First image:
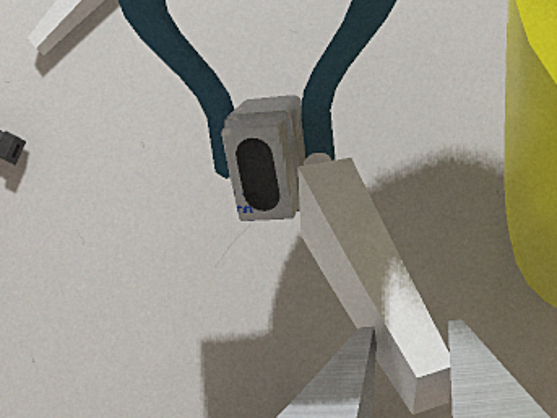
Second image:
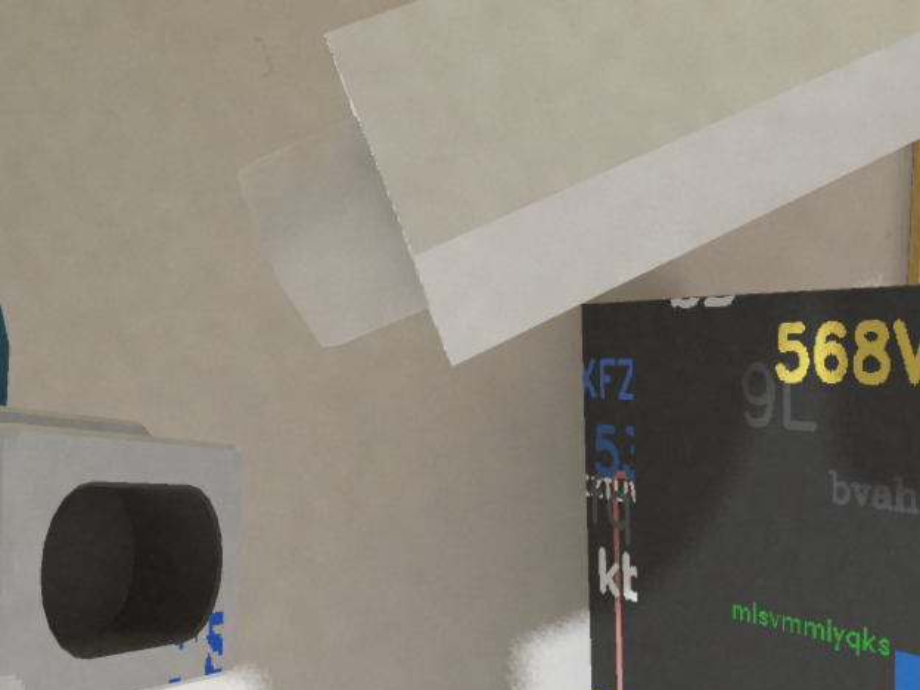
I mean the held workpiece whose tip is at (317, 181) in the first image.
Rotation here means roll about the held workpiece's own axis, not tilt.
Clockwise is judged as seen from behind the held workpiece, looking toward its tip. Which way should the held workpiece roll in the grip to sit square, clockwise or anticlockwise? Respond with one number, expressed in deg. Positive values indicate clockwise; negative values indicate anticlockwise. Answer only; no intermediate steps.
-10.3
